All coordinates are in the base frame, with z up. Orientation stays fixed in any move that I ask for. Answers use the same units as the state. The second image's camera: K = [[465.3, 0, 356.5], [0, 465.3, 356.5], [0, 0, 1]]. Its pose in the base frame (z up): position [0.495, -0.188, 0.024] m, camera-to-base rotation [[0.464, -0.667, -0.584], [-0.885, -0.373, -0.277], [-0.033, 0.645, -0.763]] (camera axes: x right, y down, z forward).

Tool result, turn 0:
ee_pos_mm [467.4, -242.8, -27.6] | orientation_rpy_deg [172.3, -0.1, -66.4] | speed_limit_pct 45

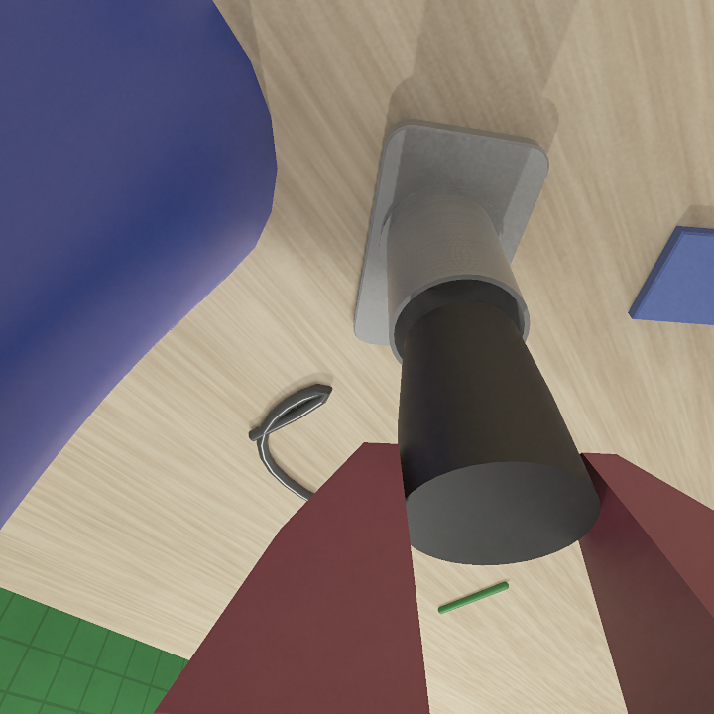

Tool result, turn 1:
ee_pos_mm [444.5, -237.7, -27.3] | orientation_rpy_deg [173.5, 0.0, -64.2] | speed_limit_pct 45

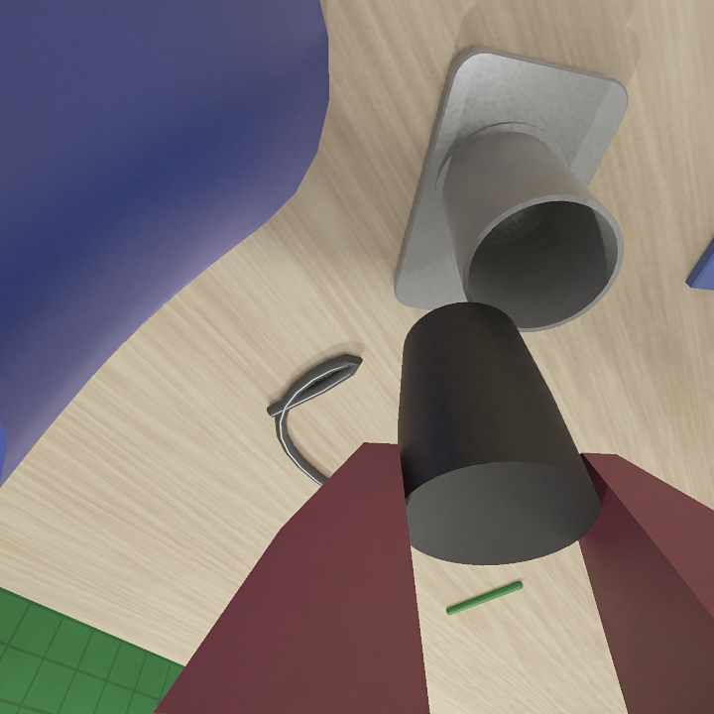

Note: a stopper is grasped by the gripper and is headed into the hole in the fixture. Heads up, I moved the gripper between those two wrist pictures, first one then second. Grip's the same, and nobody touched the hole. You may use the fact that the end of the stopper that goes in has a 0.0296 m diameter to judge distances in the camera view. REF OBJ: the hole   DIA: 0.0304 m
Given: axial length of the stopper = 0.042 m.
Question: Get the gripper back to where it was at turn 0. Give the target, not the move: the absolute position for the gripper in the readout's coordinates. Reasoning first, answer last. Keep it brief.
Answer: Now at [444.5, -237.7, -27.3]
Move by [22.9, -5.1, -0.3]
x: 444.5 + 22.9 = 467.4
y: -237.7 - 5.1 = -242.8
z: -27.3 - 0.3 = -27.6
So: [467.4, -242.8, -27.6]
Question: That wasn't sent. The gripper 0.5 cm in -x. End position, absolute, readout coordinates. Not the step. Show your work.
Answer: Now at [444.5, -237.7, -27.3]
Move by [-5.0, 0.0, 0.0]
x: 444.5 - 5.0 = 439.5
y: -237.7 + 0.0 = -237.7
z: -27.3 + 0.0 = -27.3
So: [439.5, -237.7, -27.3]
